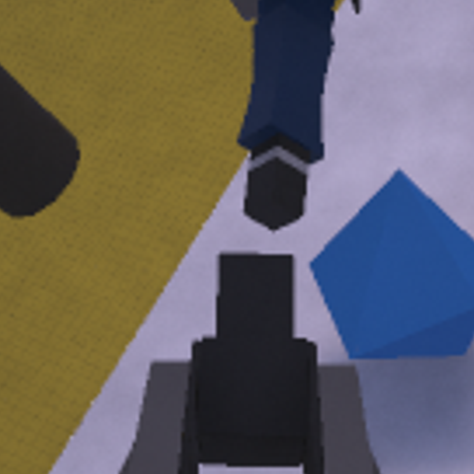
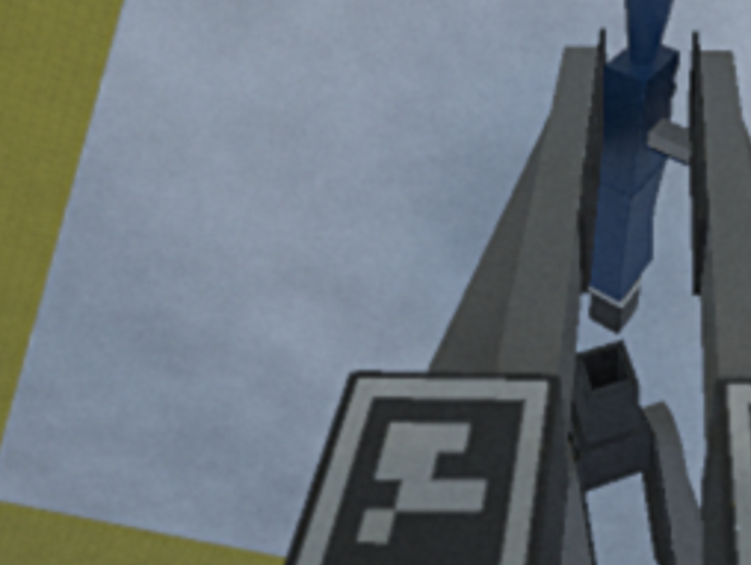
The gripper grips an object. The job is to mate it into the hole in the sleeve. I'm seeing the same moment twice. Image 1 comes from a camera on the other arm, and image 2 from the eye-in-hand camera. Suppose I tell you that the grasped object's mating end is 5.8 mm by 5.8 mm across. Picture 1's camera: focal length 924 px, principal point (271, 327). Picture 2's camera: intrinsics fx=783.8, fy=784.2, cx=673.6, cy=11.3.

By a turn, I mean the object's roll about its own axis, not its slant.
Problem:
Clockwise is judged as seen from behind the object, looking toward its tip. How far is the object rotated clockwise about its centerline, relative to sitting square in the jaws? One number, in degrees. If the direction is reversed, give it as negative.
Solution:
29

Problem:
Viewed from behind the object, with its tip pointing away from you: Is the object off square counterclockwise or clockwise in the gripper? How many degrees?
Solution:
clockwise, 29°

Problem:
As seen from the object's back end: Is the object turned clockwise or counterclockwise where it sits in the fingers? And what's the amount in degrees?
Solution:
clockwise, 29°
